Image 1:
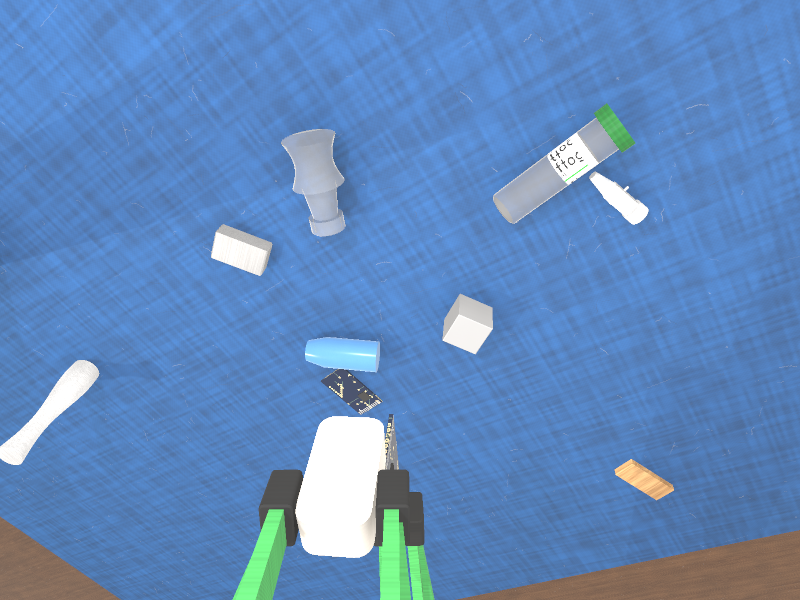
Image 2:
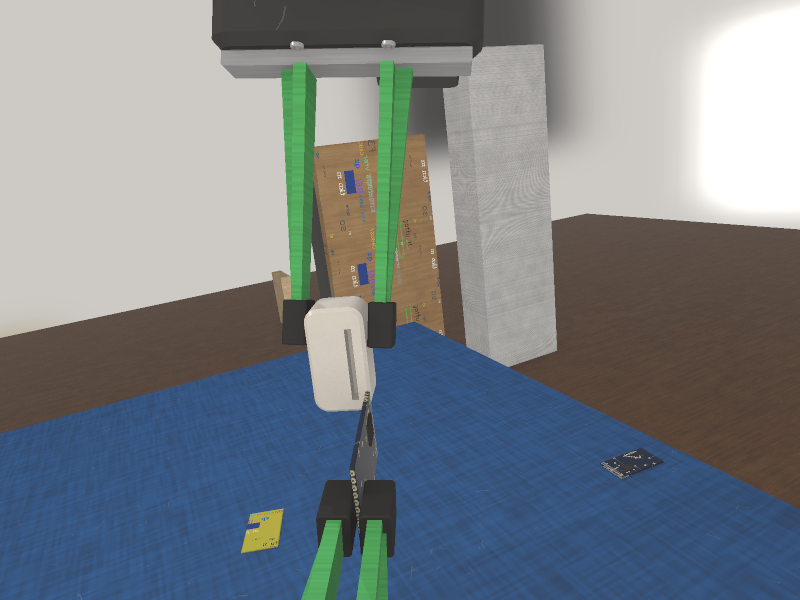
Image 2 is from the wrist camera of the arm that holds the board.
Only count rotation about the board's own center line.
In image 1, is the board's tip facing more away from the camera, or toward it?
toward

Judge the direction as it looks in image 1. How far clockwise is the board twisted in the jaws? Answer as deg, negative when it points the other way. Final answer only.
4
